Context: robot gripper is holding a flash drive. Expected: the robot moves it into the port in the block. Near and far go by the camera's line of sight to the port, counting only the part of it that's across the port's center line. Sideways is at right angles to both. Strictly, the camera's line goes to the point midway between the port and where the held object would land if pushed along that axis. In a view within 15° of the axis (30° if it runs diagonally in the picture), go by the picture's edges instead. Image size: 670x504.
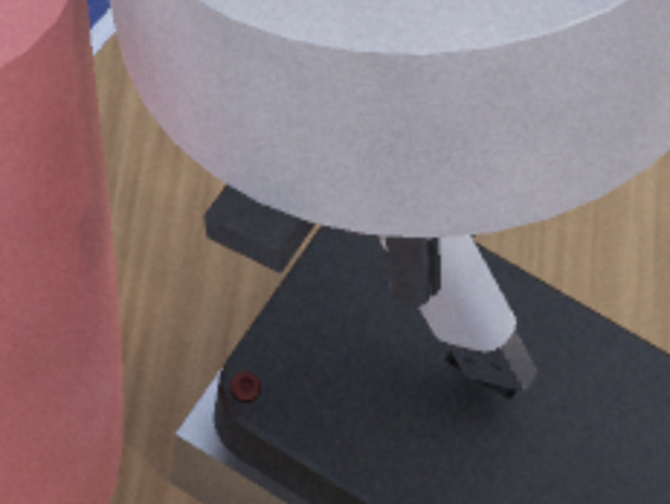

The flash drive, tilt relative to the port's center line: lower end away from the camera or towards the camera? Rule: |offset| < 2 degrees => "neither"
towards

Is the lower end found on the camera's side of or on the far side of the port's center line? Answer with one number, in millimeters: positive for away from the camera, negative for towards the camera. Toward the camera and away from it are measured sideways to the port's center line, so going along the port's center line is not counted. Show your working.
Lower end at (501, 374), port at (484, 368)
Gap along the axis ≈ 5.7 mm
Pushed straight in, it lands at (496, 389)
Its miss has a component of 15.4 px towards the camera
Scale that way ≈ 5.46 px/mm
Offset = 15.4 / 5.46 = 2.8 mm
So: -2.8

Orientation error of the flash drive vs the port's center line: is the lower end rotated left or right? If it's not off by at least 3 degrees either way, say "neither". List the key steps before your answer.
Lower end at (501, 374)
20 mm back along its center line: (457, 295)
If it were straight, that would be at (523, 319)
The difference has a component of 70.2 px left
At about 6.49 px/mm, that's 70.2 / 6.49 = 10.8 mm
Its back end leans asin(10.8 / 20) = 33° that way, so its lower end points right
So: right

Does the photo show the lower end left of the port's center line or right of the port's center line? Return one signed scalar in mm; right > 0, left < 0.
2.9
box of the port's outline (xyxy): [443, 336, 526, 400]
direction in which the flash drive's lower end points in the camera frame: [0.42, 0.72, 0.55]
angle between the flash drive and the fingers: 22 degrees
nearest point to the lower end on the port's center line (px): (490, 353)
